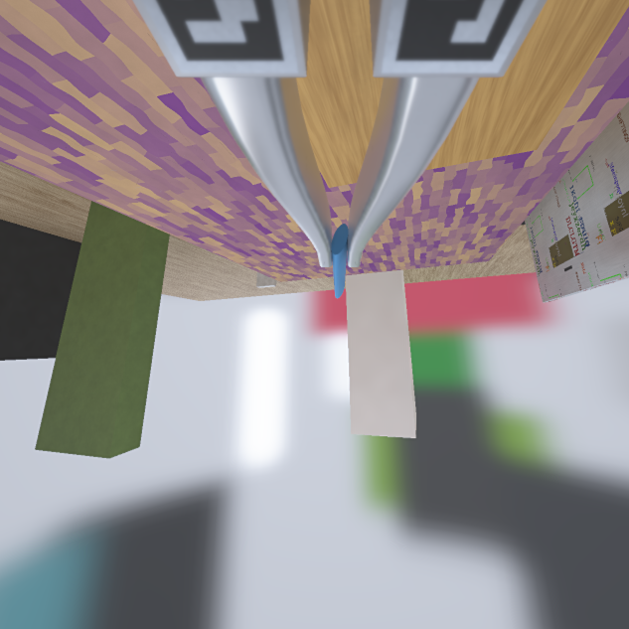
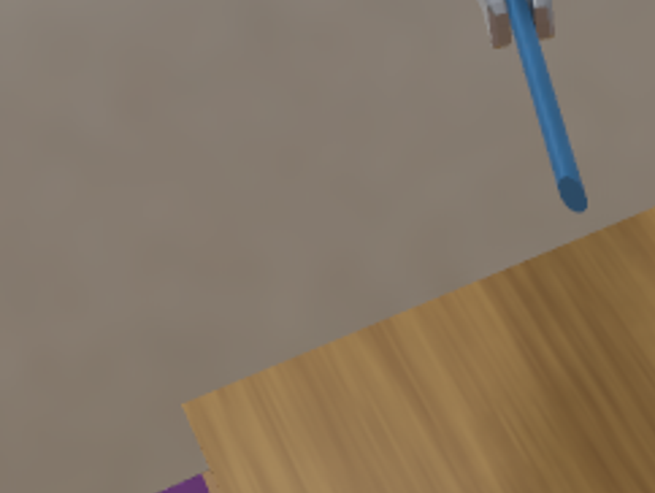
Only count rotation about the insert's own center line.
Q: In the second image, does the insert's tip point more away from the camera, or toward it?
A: Toward
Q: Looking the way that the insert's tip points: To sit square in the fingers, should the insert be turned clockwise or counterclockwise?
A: Counterclockwise
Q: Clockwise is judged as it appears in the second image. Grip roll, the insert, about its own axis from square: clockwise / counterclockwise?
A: Counterclockwise
